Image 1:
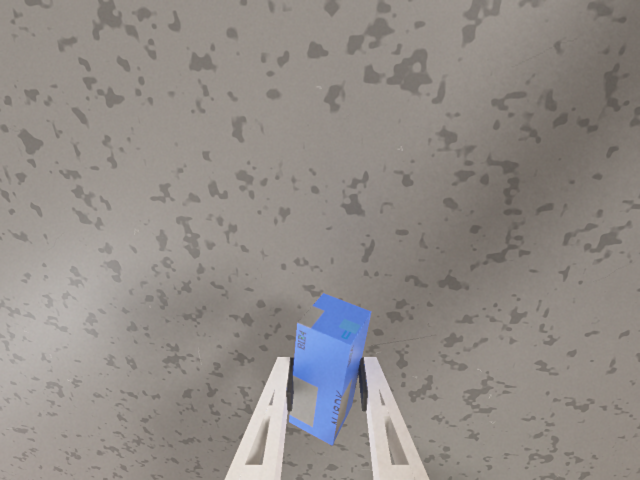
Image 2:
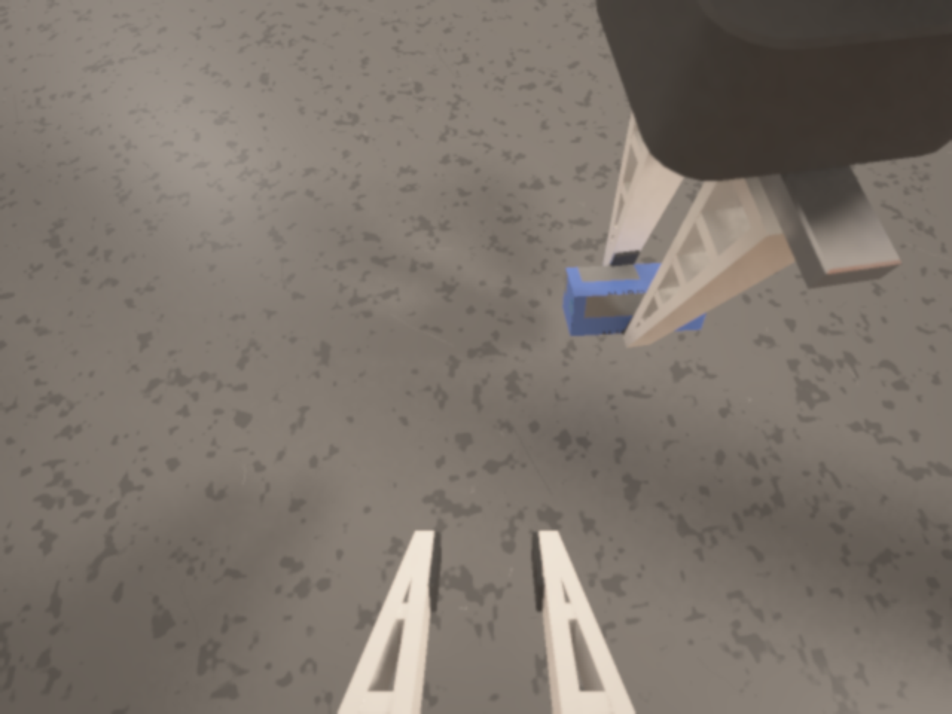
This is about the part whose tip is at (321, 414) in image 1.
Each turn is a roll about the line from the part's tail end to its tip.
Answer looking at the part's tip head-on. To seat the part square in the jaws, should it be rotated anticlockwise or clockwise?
Clockwise
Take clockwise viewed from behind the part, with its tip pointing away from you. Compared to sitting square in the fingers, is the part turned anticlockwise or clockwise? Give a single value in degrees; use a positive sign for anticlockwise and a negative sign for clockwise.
-26
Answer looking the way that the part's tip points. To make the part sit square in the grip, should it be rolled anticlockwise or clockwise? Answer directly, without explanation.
Anticlockwise
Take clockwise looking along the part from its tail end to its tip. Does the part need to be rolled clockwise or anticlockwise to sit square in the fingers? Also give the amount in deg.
26° anticlockwise
